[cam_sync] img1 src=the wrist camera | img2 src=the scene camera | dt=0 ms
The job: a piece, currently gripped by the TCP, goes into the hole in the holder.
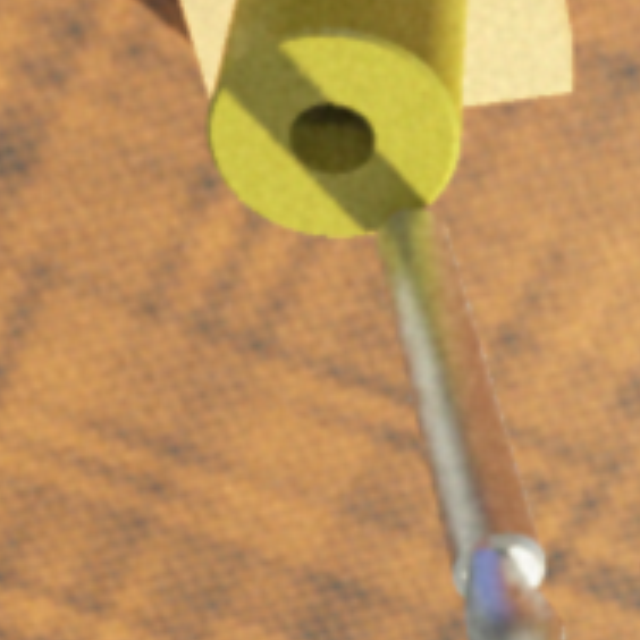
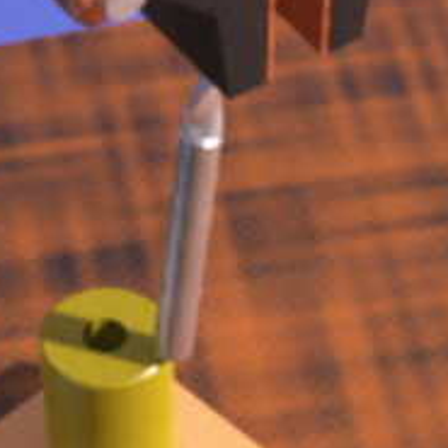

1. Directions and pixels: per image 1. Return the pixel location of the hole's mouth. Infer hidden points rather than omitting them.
[332, 139]
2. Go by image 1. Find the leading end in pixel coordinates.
[410, 236]
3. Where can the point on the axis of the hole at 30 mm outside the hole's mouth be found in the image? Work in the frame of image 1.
[281, 475]
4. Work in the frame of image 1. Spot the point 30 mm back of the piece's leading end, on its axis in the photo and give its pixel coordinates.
[492, 544]
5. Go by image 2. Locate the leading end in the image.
[171, 352]
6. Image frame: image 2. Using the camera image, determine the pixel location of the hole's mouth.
[105, 335]
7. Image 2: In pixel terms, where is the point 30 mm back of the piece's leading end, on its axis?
[198, 149]
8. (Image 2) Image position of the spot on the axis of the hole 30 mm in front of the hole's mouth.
[94, 162]
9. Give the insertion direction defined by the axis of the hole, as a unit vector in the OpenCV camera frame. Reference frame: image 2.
[-0.03, 0.61, 0.79]
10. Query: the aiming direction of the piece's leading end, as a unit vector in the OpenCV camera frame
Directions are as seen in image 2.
[-0.15, 0.74, 0.65]
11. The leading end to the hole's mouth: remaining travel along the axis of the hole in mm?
0.6 mm
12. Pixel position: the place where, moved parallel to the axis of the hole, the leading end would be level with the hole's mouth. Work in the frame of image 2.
[172, 355]
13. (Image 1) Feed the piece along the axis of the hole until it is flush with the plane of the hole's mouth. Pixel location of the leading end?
[410, 231]
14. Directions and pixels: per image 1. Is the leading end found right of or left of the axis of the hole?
Right
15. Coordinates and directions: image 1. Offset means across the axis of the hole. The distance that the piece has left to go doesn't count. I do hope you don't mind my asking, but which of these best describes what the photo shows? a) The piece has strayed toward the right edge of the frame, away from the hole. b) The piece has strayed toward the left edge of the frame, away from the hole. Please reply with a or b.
a
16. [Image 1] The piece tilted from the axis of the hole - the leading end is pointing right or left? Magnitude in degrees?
Left, 11°
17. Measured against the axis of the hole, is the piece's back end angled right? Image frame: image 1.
Yes
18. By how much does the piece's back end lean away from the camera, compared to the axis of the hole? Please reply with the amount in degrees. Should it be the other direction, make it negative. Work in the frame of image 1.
-6
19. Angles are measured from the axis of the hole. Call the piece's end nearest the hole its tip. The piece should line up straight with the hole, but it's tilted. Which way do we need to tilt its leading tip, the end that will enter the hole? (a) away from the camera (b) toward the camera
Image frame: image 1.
b
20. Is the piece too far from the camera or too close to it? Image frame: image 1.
Too far from the camera, by 6.7 mm.
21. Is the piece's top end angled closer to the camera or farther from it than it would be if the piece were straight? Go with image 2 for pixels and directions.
It's angled farther from the camera.
